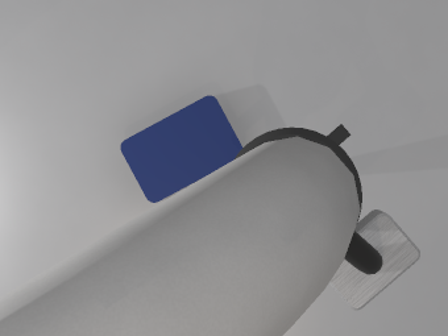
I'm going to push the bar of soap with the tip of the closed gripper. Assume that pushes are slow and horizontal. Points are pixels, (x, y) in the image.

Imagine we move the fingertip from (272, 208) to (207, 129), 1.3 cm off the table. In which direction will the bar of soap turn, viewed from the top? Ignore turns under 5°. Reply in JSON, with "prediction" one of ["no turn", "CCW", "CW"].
{"prediction": "CCW"}

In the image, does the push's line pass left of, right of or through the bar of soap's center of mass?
Right of it

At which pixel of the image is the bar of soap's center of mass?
(182, 148)

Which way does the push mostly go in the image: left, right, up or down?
up
